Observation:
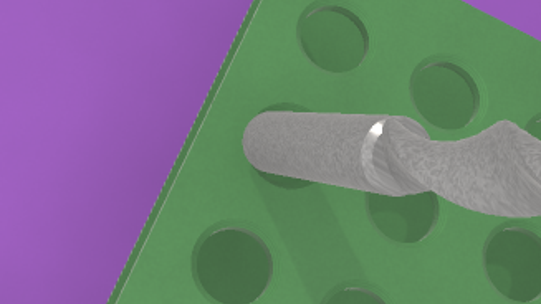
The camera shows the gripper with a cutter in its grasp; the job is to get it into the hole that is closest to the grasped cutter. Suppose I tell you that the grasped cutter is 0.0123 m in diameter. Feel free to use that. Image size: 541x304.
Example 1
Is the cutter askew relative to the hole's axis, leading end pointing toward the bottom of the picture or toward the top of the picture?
Up

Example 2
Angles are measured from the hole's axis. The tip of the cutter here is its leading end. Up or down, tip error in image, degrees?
Up 16.7°

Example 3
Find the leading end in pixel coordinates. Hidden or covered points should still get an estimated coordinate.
[269, 141]

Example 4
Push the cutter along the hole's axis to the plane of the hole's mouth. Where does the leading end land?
[267, 143]

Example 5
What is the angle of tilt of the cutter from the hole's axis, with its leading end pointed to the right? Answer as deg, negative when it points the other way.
-6.8

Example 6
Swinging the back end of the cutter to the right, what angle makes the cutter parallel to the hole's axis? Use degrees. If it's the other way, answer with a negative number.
-6.8

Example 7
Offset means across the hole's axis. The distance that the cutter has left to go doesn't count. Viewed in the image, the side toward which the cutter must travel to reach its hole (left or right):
Right

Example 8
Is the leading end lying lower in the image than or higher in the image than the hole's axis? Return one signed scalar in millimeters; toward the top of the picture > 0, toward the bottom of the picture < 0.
+0.1

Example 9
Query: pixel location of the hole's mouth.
[289, 145]

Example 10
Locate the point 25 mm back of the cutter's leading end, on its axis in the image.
[320, 147]

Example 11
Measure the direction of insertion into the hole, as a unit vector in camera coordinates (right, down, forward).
[-0.19, 0.31, 0.93]
